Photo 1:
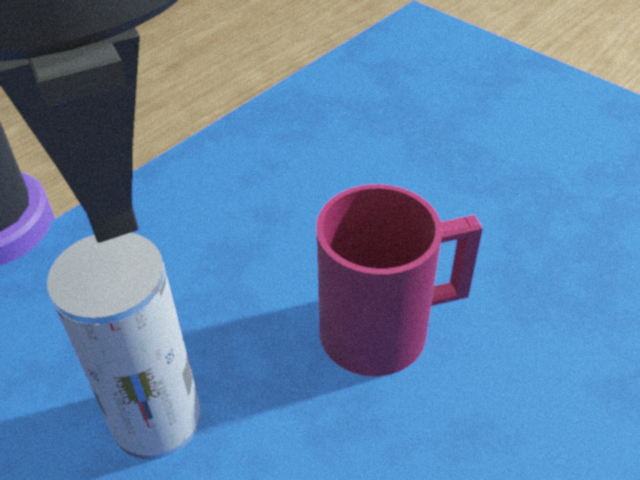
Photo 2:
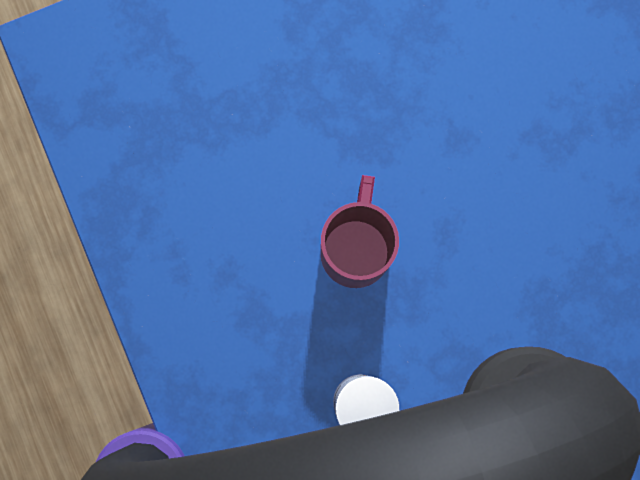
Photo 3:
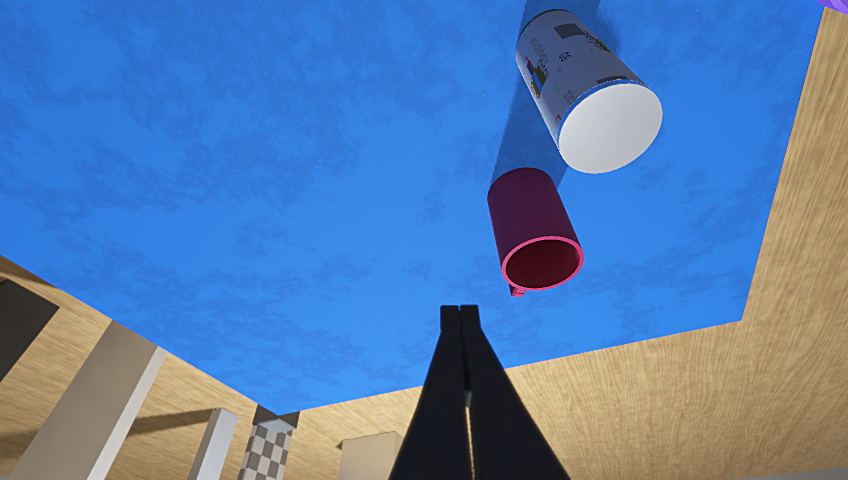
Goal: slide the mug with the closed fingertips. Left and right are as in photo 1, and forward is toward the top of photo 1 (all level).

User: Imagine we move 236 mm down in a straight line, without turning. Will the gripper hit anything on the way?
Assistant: No
